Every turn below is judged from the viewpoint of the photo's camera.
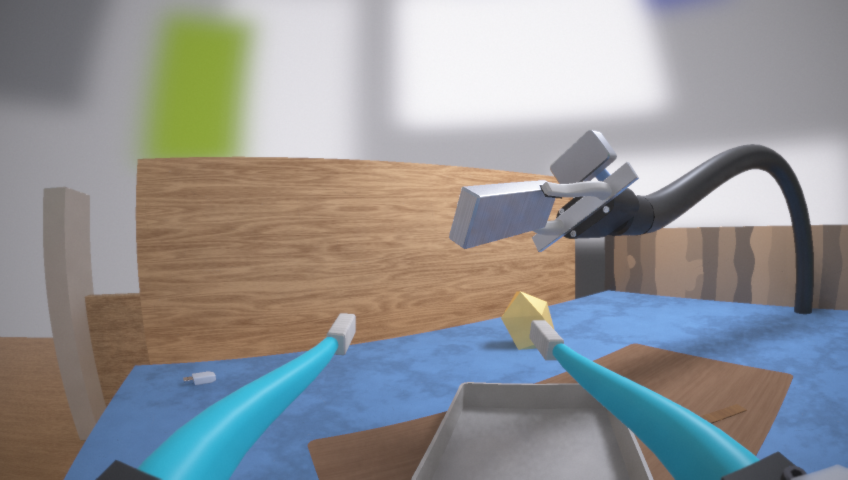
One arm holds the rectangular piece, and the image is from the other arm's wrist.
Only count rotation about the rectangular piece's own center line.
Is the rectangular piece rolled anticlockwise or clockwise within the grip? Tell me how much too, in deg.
30° anticlockwise

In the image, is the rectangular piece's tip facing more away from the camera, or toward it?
toward

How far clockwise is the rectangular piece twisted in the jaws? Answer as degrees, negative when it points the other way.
-30
